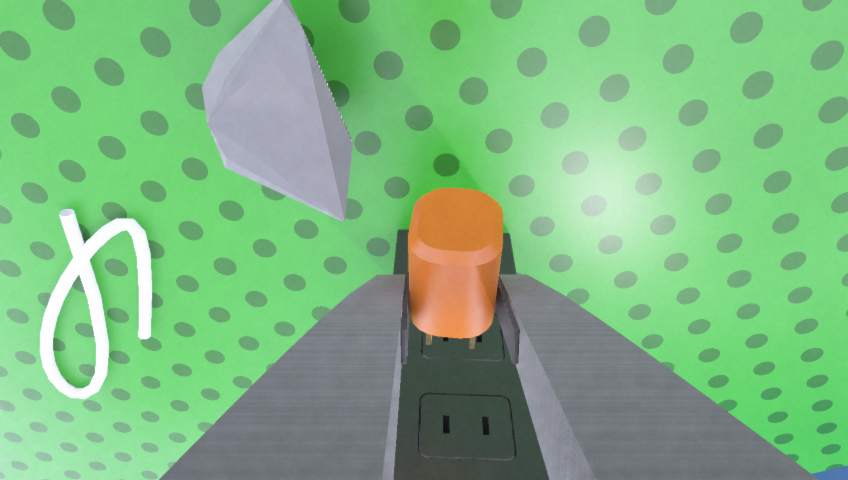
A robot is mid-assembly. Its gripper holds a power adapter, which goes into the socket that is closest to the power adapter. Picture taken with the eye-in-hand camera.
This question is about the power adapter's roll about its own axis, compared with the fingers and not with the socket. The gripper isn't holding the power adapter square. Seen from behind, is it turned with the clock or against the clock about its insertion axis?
It's turned with the clock.

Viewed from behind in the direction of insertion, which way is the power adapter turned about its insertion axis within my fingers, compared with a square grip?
Clockwise

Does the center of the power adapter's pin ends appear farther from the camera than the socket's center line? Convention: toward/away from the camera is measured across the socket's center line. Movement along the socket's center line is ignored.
yes

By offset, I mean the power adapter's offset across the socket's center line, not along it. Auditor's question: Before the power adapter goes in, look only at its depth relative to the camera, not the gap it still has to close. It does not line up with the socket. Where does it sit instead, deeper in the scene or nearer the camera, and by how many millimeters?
Deeper in the scene, 5.1 mm

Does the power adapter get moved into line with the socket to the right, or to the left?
right

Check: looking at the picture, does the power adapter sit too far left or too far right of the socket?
Too far left

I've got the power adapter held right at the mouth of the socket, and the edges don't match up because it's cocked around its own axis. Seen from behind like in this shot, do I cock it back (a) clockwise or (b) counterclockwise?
b

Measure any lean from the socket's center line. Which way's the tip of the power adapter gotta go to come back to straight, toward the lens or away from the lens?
Toward

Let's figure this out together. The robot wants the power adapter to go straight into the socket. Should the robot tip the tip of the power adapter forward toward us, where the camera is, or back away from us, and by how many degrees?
Forward toward us, 6 degrees.
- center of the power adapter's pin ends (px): (450, 339)
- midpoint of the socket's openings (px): (466, 425)
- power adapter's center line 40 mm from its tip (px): (455, 239)
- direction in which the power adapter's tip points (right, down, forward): [0.00, 0.74, 0.67]
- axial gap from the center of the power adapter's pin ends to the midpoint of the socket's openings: 33.3 mm
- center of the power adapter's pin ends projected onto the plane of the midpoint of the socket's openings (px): (445, 409)
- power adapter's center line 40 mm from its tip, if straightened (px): (459, 229)
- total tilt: 6°
